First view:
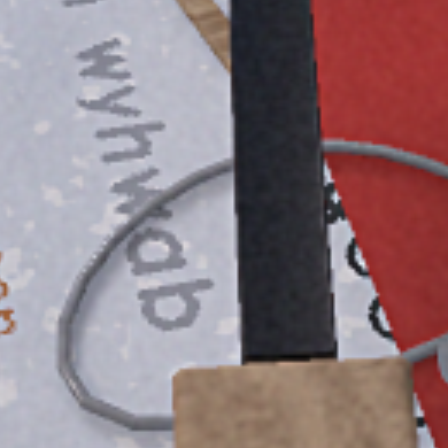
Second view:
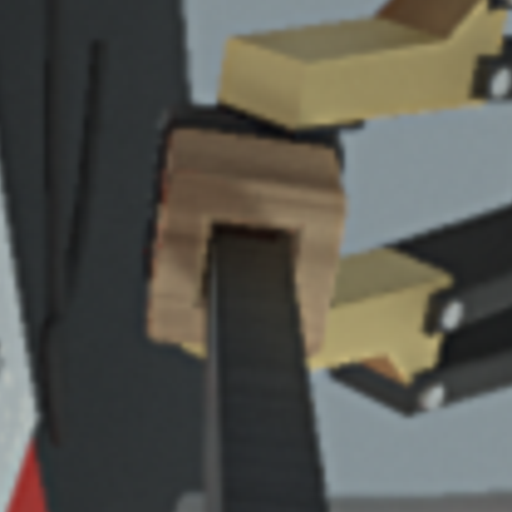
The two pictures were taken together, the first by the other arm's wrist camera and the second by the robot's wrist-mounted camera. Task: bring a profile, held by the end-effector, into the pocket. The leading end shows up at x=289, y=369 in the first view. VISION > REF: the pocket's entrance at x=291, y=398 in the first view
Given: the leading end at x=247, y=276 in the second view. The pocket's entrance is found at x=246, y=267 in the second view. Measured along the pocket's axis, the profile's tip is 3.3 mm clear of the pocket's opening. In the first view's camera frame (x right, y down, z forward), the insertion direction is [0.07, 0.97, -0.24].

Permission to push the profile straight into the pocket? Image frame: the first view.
Yes. It's lined up and straight, so push it straight in.
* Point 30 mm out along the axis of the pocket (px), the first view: x=276, y=153
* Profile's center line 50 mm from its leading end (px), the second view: x=259, y=451
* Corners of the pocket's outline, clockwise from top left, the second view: x=210, y=222, x=294, y=233, x=281, y=311, x=199, y=301
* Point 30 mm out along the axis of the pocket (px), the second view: x=253, y=359
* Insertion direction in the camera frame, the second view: [-0.10, -0.49, 0.87]
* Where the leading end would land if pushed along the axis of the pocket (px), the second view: x=246, y=267
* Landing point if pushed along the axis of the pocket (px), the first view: x=291, y=398
